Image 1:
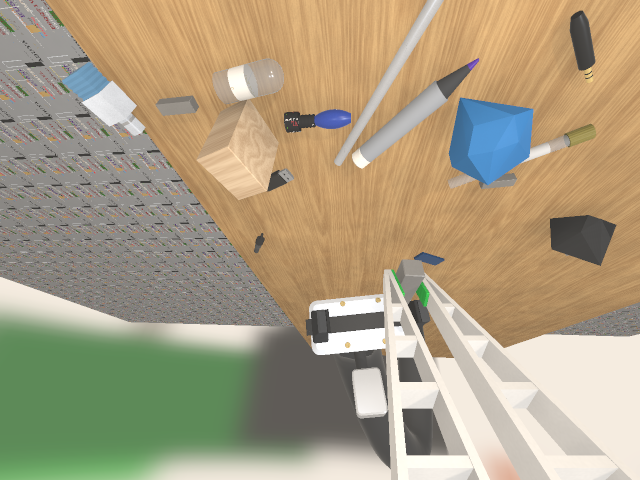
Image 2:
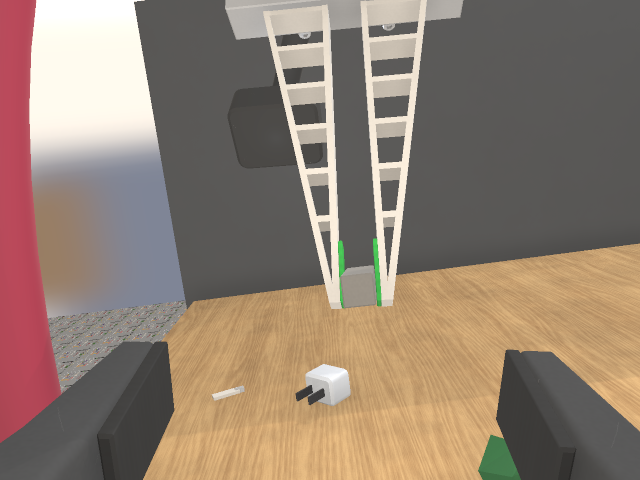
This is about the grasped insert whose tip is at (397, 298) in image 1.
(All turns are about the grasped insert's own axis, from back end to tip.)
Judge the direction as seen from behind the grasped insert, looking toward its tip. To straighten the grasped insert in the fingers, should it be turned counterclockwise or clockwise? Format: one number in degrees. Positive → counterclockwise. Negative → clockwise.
+3
